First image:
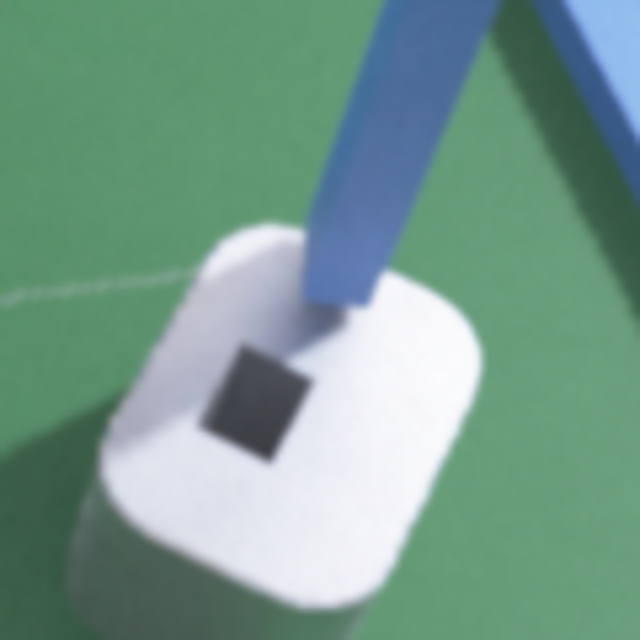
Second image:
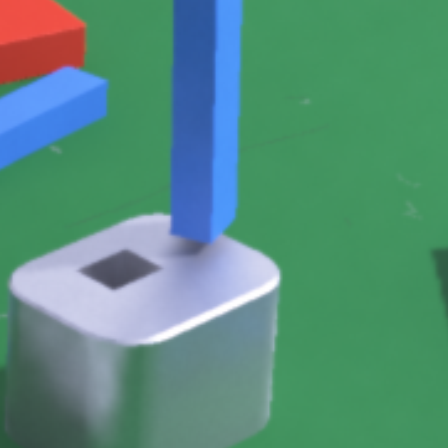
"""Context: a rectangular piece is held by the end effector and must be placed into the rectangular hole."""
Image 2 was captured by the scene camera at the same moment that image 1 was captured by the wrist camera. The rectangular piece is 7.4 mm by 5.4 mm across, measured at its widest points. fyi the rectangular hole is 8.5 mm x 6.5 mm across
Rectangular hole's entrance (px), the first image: [256, 403]
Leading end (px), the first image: [337, 263]
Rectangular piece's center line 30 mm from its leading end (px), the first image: [420, 51]
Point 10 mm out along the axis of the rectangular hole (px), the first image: [282, 338]
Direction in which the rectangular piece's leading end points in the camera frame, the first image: [-0.26, 0.48, 0.84]
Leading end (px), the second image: [202, 225]
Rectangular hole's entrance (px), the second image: [119, 269]
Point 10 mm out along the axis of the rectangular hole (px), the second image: [123, 194]
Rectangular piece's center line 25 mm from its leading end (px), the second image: [206, 39]
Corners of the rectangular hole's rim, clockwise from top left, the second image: [75, 270], [125, 248], [164, 268], [113, 290]
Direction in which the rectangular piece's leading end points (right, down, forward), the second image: [0.01, 0.86, 0.50]
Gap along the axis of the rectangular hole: 1 mm
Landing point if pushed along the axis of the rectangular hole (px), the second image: [202, 236]
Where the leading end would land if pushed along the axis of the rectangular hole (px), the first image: [333, 272]

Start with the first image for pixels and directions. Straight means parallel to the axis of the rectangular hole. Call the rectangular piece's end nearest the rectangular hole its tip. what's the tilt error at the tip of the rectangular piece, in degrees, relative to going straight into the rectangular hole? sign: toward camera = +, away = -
-2°

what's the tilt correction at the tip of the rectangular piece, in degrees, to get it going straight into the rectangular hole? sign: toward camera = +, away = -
+2°

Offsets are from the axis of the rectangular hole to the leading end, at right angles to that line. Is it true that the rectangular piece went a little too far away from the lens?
Yes

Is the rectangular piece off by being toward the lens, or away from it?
Away from the lens, 14 mm.

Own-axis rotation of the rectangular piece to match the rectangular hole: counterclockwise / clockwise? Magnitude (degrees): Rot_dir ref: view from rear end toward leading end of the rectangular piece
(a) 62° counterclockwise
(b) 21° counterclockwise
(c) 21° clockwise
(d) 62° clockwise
c

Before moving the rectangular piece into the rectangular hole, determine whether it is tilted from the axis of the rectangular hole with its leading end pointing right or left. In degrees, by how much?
Right, 1°

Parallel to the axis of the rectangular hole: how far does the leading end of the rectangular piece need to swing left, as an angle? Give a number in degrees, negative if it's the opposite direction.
1

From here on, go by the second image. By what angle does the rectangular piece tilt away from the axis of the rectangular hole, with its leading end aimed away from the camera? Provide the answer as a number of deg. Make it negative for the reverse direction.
1
